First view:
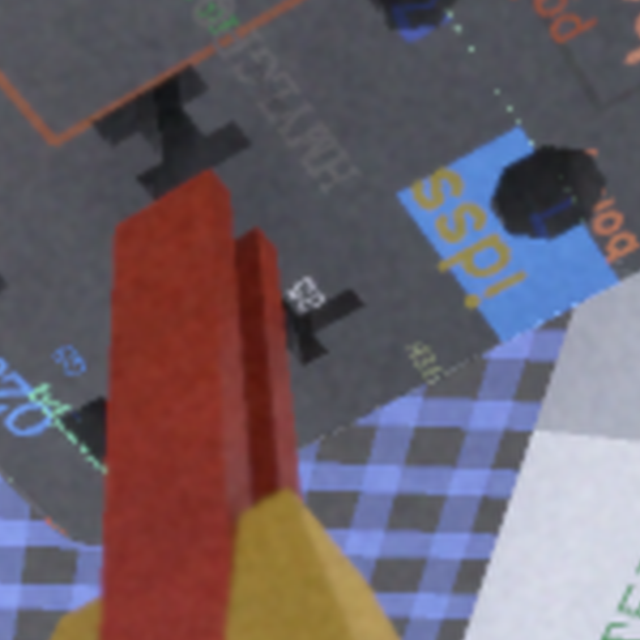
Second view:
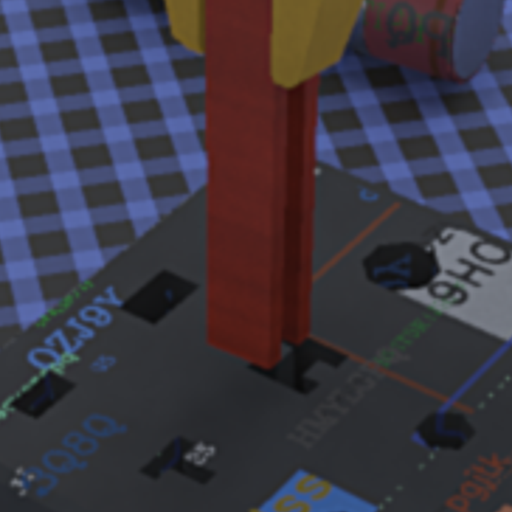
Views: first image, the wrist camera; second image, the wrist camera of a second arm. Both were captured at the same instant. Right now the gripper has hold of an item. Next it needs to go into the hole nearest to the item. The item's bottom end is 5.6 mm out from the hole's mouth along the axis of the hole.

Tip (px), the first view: x=195, y=237
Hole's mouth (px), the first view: x=172, y=134
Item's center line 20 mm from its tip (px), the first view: x=201, y=419
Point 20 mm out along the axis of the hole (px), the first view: x=200, y=314
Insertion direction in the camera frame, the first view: [-0.10, -0.57, 0.82]
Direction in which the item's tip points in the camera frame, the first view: [-0.03, -0.51, 0.86]
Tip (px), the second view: x=258, y=339
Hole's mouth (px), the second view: x=298, y=361
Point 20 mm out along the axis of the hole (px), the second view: x=295, y=213
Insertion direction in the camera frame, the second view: [-0.01, 0.63, 0.77]
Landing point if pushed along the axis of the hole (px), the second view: x=260, y=379
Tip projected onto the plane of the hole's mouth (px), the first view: x=188, y=191
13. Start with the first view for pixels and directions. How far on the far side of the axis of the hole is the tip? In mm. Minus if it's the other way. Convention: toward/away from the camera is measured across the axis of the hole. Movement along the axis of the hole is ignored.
5.1
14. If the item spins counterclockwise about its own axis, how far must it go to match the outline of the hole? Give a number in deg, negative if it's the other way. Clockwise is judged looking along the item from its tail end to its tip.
-2
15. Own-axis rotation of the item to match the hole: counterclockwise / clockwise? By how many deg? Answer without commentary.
2 degrees clockwise
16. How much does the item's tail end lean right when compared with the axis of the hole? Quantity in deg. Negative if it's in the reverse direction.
-4
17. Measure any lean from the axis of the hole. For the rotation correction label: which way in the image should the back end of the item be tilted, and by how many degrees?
Right, 4°
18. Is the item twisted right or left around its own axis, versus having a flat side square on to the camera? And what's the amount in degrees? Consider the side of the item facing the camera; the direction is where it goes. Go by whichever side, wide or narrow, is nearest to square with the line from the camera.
33 degrees left
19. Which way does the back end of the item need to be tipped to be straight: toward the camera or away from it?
The back end needs to be tipped away from the camera.
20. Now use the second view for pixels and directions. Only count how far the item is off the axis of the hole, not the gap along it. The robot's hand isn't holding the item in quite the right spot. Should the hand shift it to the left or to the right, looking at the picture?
It should shift it to the right.
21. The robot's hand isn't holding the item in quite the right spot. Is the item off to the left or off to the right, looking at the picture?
It's off to the left.
